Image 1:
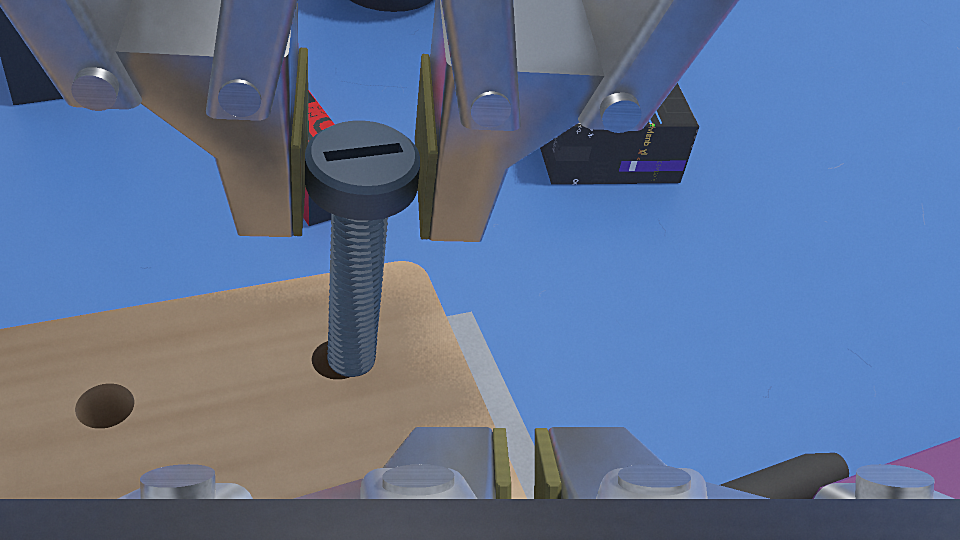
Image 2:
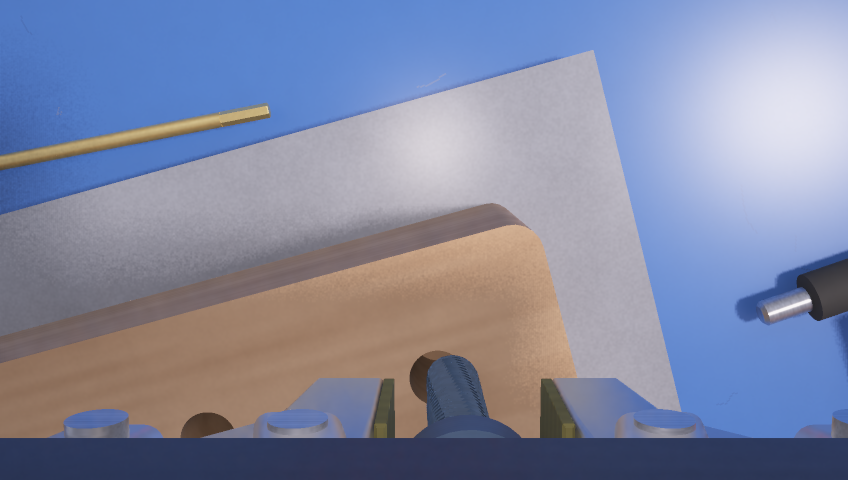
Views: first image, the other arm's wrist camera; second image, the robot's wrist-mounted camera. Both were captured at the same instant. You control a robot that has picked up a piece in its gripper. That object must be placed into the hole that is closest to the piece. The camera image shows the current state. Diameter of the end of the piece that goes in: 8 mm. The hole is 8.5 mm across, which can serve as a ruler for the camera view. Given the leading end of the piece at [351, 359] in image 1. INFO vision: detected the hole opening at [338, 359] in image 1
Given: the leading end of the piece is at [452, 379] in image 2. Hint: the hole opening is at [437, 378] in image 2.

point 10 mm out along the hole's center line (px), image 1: [338, 317]
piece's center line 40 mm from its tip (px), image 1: [362, 169]
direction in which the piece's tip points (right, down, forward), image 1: [-0.13, 0.69, 0.71]
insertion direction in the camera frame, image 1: [-0.11, 0.70, 0.71]
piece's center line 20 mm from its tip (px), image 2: [458, 426]
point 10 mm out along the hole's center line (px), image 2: [438, 398]
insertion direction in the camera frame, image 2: [0.00, -0.13, 0.99]
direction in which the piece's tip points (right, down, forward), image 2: [-0.02, -0.14, 0.99]
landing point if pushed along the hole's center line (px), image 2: [452, 379]
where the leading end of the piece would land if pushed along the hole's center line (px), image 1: [351, 360]
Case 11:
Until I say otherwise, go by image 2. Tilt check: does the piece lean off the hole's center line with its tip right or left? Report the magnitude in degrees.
left, 1°
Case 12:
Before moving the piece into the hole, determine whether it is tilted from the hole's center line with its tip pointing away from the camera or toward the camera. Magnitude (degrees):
toward, 1°
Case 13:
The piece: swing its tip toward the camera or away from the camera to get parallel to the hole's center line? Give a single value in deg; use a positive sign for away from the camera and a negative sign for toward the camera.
1
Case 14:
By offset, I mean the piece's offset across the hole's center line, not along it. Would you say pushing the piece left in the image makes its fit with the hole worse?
No
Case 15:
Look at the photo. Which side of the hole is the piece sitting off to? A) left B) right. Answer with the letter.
B
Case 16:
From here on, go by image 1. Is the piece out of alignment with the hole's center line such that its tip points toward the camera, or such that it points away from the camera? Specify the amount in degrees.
0°
